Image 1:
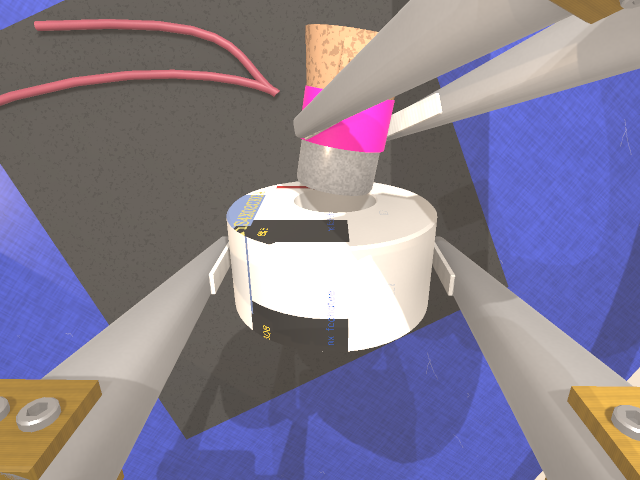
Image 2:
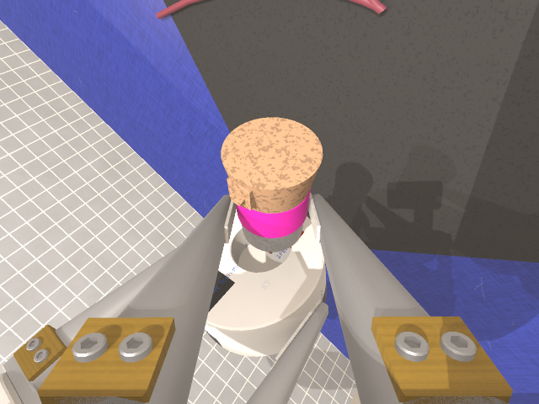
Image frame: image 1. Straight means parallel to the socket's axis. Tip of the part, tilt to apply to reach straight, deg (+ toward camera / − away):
-2°

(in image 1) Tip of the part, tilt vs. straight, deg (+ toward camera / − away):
2°

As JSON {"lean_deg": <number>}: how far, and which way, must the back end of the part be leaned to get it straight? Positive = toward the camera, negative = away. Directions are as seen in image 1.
{"lean_deg": 2}

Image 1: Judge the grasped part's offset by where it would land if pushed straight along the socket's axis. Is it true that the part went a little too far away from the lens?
Yes

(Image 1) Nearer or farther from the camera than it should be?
farther

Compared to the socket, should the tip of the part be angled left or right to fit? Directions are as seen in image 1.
Right.

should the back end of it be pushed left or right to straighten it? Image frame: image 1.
left
